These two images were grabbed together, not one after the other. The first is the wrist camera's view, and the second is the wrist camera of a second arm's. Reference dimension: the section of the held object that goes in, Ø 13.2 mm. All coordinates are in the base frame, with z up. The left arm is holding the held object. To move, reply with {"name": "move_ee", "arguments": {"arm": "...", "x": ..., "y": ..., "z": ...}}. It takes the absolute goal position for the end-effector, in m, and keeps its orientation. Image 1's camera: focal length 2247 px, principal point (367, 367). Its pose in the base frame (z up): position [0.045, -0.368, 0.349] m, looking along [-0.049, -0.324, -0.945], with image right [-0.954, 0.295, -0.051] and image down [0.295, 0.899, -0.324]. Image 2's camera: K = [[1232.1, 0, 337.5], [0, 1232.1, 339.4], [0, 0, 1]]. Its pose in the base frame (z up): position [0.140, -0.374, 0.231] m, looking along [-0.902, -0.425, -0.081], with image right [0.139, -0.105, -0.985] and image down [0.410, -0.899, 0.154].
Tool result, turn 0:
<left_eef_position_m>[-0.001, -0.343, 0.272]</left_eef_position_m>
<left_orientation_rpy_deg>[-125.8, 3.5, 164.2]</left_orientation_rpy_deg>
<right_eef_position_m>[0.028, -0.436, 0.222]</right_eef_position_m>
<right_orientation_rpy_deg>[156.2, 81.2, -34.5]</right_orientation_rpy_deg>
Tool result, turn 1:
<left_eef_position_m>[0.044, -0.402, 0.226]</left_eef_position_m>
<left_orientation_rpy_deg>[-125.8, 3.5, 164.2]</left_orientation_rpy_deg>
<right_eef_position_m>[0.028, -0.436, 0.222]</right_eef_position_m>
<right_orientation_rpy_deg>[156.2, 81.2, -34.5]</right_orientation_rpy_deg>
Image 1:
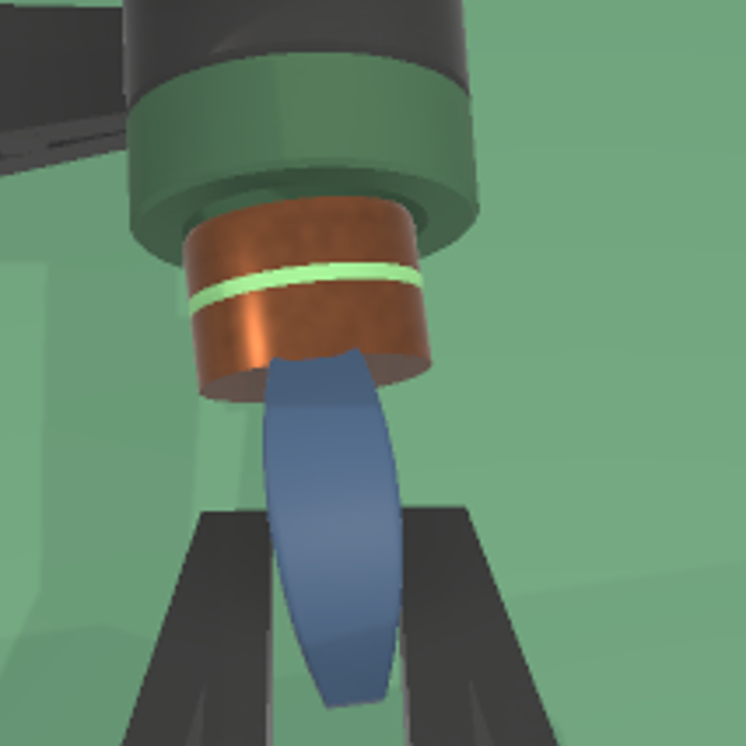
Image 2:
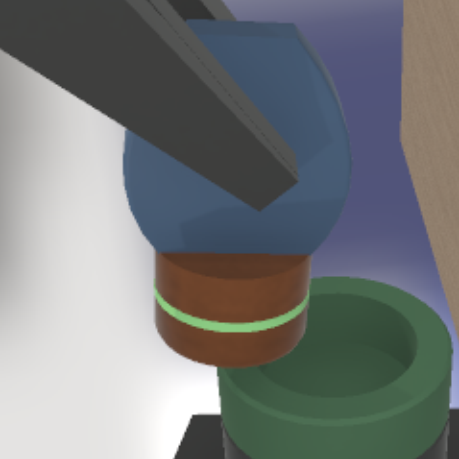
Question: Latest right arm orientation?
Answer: [156.2, 81.2, -34.5]
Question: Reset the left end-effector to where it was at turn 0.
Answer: {"name": "move_ee", "arguments": {"arm": "left", "x": -0.001, "y": -0.343, "z": 0.272}}
